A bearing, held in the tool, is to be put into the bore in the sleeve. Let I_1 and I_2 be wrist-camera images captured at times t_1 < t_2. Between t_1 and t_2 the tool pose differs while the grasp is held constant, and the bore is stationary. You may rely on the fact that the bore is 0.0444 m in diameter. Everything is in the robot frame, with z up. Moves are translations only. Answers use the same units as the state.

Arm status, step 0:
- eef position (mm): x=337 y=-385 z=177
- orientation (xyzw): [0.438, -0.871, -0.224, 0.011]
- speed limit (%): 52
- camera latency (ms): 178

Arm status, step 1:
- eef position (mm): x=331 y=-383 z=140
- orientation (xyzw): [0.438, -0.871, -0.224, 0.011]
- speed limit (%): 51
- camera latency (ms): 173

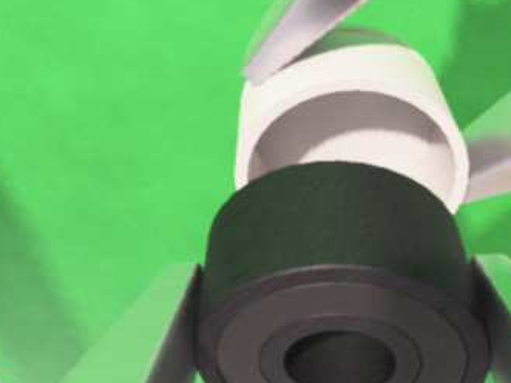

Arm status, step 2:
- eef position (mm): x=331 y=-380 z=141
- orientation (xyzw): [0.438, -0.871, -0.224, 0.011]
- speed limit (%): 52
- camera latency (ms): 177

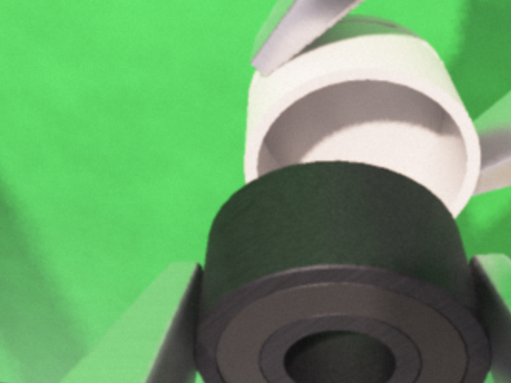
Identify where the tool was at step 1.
x=331 y=-383 z=140

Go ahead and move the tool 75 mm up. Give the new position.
x=331 y=-380 z=216

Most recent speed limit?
52%
